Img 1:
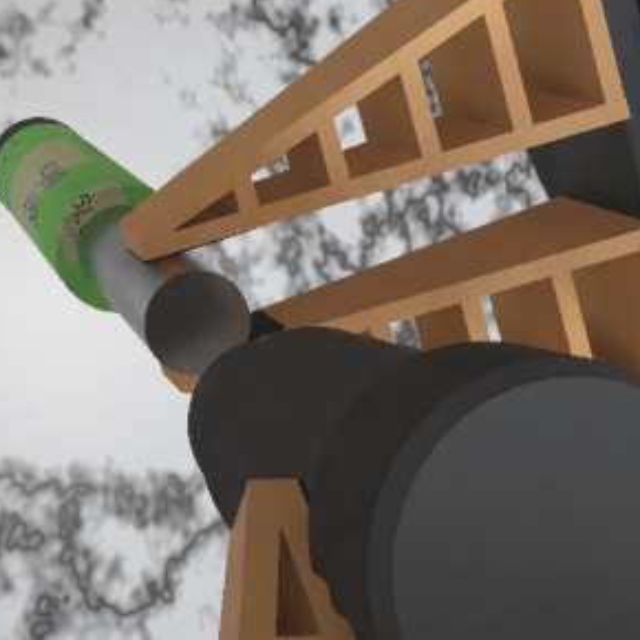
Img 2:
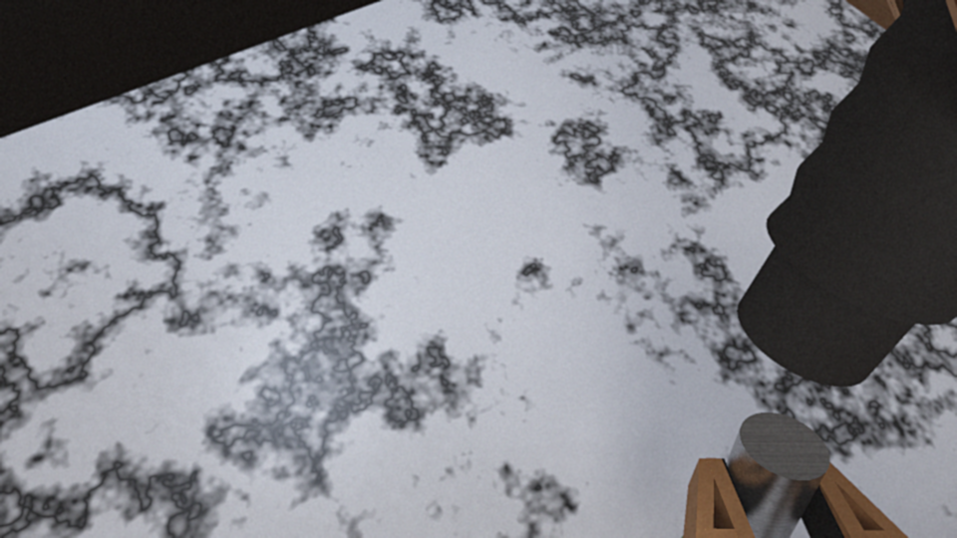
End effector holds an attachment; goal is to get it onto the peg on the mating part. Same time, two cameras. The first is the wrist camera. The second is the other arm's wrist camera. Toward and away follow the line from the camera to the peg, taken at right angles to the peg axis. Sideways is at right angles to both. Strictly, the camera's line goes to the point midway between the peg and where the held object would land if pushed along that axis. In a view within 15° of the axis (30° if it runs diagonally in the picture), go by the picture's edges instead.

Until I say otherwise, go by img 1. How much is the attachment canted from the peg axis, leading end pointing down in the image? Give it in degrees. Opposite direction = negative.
11
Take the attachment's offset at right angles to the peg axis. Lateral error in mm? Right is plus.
1.5 mm
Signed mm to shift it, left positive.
1.5 mm
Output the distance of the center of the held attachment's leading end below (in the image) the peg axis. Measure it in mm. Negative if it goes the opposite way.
4.9
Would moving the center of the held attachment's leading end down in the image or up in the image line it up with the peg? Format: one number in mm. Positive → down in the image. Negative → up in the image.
-4.9
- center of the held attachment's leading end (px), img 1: (270, 424)
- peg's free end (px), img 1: (197, 323)
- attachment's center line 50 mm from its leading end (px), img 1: (481, 528)
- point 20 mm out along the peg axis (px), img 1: (246, 371)
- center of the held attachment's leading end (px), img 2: (800, 336)
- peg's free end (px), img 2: (783, 444)
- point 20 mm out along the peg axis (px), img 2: (823, 360)
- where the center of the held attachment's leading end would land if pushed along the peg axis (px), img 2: (754, 443)
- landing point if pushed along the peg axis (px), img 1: (207, 358)
